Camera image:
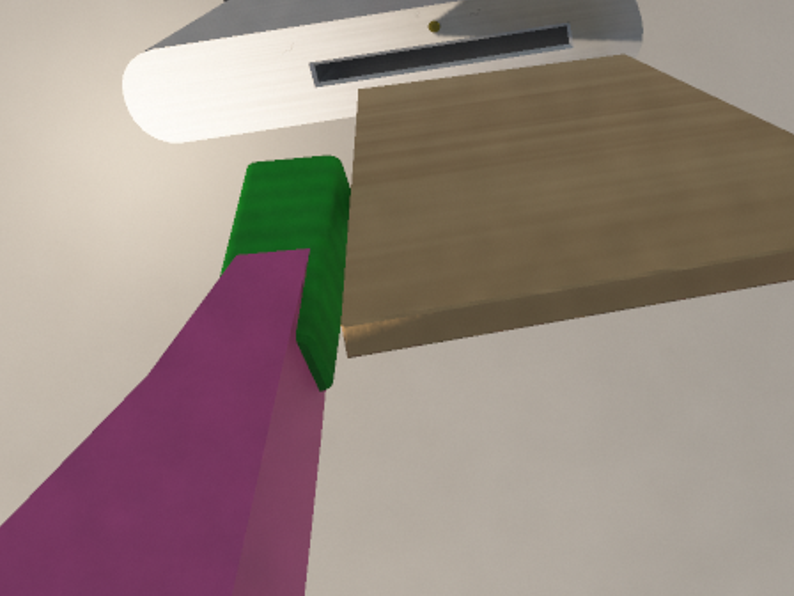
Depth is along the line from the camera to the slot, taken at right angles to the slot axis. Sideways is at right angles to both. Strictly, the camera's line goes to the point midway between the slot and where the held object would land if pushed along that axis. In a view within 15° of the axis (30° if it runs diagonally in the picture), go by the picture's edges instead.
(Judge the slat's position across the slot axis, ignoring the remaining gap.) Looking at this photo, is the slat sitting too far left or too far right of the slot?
It's sitting too far right.
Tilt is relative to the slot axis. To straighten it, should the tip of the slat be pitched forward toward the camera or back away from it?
The tip should be pitched forward toward the camera.
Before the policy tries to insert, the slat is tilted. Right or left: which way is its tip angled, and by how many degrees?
Left, 8 degrees
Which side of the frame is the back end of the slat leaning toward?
Right
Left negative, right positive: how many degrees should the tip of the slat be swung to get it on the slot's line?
8°
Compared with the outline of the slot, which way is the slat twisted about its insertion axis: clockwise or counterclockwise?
It's twisted clockwise.
